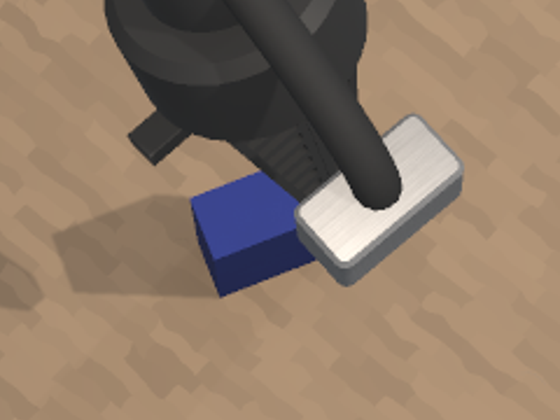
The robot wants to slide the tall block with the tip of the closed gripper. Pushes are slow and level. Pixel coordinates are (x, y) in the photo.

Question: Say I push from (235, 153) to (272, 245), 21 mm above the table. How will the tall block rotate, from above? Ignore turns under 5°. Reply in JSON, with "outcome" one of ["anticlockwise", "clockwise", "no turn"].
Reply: {"outcome": "clockwise"}
